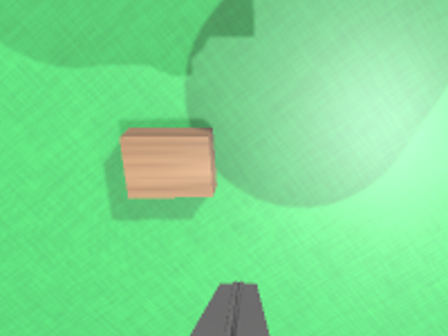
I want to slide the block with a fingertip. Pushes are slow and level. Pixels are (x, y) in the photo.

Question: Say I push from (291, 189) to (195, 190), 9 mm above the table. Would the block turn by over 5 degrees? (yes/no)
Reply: yes
